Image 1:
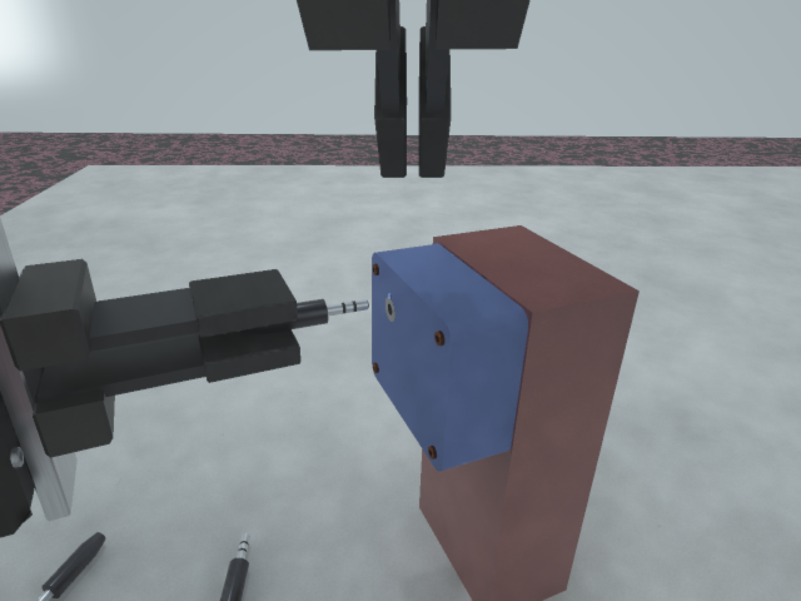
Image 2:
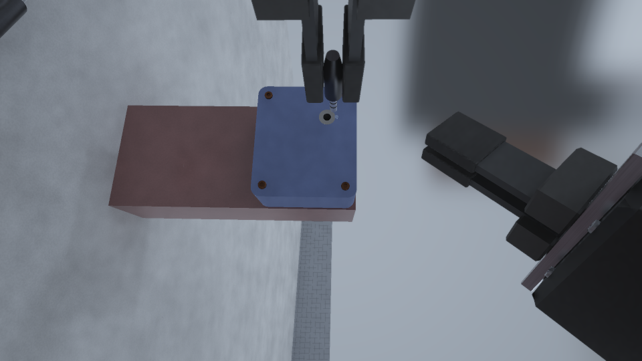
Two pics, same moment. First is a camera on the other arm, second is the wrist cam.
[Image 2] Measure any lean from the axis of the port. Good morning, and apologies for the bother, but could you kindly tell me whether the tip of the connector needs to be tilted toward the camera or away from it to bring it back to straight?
Away
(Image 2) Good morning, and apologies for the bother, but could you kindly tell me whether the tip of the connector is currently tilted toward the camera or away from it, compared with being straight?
Toward
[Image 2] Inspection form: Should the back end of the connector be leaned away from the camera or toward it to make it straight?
The back end should be leaned 2° toward the camera.
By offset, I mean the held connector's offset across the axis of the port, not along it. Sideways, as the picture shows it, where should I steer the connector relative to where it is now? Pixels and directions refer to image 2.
Further left
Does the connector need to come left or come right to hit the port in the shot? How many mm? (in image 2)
Left, 3.3 mm
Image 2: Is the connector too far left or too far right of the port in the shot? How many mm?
Right, 3.3 mm
